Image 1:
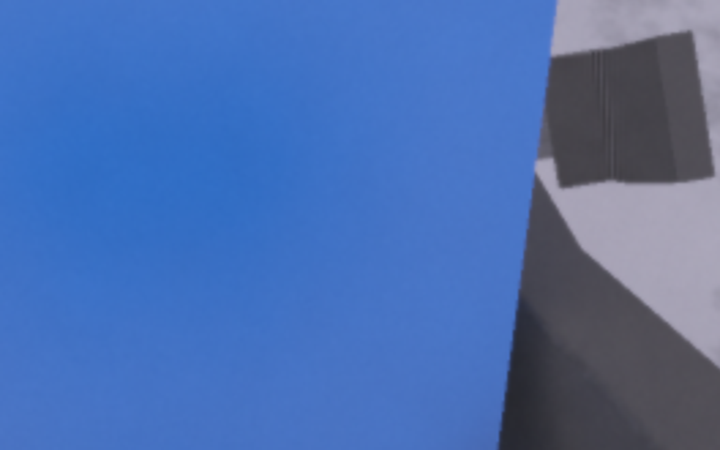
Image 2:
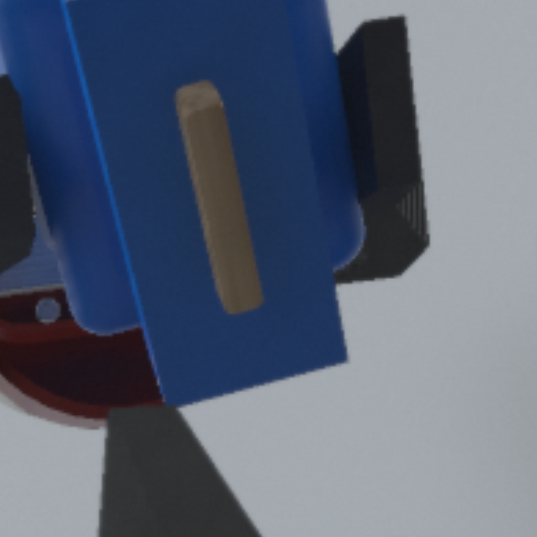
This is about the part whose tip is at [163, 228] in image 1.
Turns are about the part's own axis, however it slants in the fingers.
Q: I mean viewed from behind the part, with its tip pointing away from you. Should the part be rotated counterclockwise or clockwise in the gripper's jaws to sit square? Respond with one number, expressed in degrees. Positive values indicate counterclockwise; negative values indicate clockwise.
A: 10
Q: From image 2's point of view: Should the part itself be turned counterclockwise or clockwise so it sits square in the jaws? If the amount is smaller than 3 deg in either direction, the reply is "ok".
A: Clockwise
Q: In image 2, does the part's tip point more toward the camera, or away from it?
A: Toward
